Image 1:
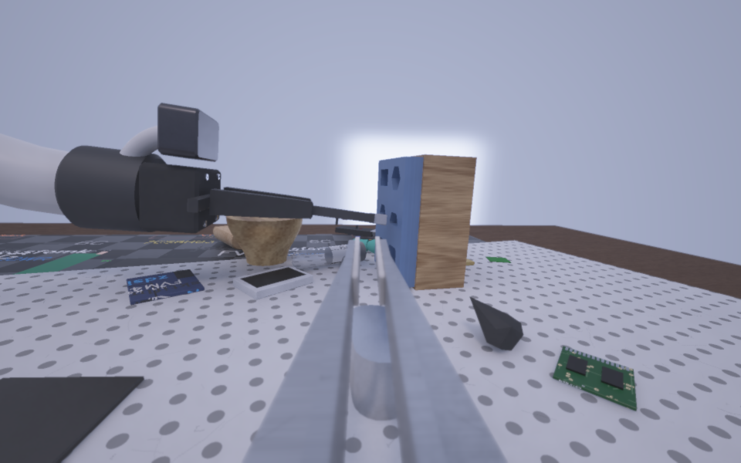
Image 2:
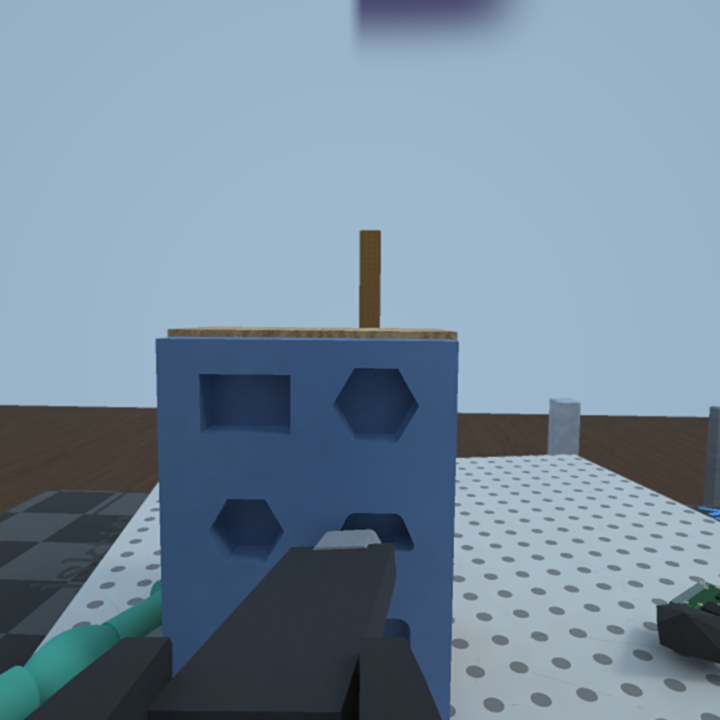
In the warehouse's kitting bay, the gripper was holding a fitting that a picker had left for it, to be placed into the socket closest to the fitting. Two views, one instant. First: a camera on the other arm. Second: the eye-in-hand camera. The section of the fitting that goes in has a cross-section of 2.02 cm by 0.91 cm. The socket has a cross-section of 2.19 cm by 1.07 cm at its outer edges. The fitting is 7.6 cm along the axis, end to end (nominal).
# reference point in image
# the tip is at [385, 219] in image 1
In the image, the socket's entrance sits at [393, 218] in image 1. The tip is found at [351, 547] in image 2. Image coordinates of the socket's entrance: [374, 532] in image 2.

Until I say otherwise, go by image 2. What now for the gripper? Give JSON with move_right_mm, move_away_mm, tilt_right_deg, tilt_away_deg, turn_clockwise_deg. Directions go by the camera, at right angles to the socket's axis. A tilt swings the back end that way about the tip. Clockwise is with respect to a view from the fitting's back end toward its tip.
{"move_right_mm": 6.1, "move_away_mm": -1.6, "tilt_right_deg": 9, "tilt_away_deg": 6, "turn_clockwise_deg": 6}

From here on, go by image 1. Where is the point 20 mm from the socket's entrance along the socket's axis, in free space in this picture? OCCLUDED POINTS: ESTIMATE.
[371, 218]

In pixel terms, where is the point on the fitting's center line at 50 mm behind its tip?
[328, 212]

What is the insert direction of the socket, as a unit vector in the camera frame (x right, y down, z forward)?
[0.97, -0.01, 0.24]

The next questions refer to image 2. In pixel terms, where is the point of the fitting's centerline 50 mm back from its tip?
[299, 641]

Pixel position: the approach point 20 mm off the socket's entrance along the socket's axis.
[376, 566]

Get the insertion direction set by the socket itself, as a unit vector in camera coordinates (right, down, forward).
[0.00, -0.08, 1.00]

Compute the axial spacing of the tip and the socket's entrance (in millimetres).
5.6 mm

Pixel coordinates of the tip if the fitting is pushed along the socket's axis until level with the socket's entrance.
[351, 538]

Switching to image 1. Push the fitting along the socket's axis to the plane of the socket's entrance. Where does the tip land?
[391, 219]
